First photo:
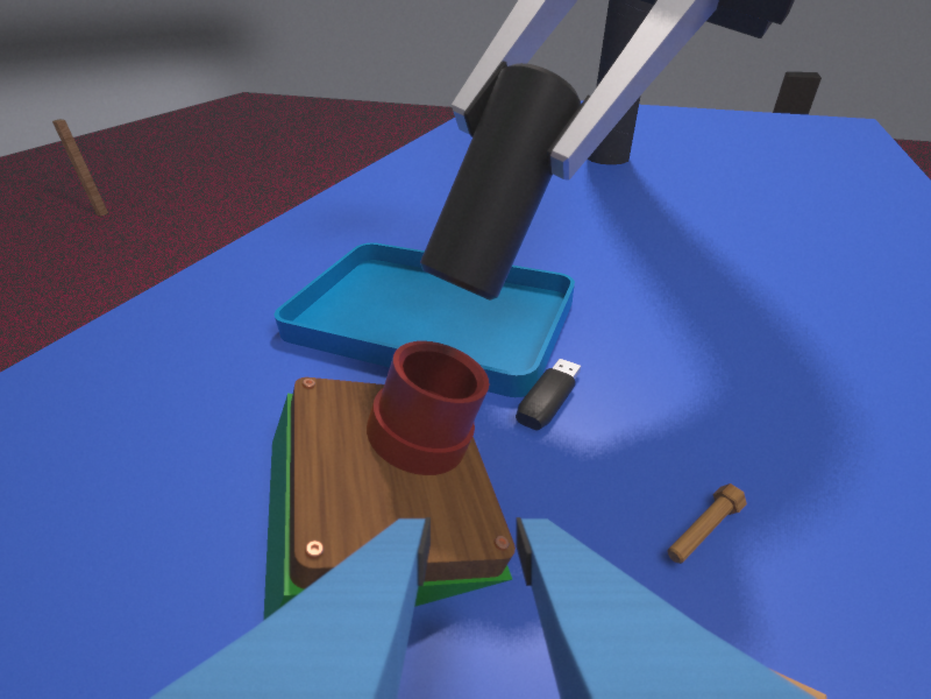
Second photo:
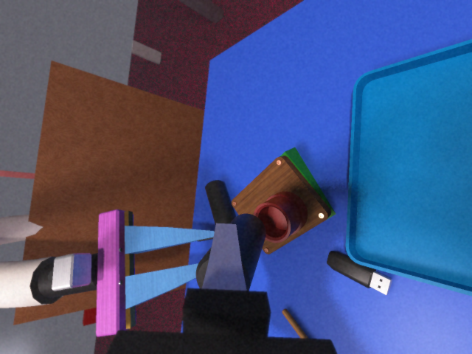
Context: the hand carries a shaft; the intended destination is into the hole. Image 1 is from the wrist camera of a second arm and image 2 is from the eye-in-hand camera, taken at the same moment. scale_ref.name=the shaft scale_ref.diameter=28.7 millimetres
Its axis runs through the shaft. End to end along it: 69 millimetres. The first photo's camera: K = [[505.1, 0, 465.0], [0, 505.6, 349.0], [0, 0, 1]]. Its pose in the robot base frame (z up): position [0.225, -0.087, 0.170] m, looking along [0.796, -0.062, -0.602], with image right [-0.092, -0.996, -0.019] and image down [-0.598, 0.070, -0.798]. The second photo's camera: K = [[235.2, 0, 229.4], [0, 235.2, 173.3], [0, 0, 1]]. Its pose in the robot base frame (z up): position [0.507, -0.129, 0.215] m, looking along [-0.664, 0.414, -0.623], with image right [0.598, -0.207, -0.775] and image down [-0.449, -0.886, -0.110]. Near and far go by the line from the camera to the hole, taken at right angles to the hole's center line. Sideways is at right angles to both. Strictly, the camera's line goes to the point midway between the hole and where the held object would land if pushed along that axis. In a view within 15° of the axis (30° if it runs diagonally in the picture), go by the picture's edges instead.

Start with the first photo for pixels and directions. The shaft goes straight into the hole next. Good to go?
Not yet. Swing the shaft's tail end 3.3° left and 22.9° closer to the camera, pivoting on its tip. Shift the shaft 5.5 mm right. Then slide it straight in.
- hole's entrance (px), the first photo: (442, 369)
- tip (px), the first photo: (456, 285)
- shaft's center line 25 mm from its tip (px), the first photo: (486, 216)
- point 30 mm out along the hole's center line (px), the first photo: (468, 300)
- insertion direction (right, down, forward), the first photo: [-0.32, 0.81, 0.49]
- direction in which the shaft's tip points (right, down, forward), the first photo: [-0.40, 0.91, 0.11]
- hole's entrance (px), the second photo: (270, 222)
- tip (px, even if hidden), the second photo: (247, 230)
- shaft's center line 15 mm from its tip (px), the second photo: (243, 238)
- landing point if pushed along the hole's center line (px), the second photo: (269, 216)
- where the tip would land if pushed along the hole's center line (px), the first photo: (428, 364)
